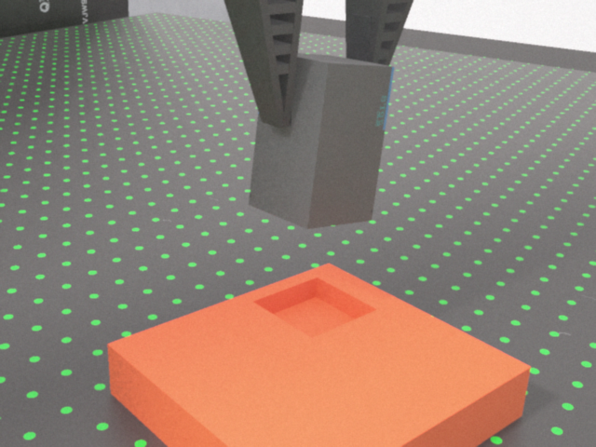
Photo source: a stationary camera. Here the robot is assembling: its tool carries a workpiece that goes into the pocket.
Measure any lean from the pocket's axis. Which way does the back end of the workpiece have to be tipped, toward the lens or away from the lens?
Toward the lens
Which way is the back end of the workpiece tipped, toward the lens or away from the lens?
Away from the lens
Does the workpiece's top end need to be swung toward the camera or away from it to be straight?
The top end needs to be swung toward the camera.
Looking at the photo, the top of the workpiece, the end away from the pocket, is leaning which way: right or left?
right
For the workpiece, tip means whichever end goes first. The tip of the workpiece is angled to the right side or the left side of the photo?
It is angled to the left side.
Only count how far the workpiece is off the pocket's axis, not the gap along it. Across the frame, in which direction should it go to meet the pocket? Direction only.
right
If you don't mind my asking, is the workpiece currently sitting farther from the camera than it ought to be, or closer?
farther
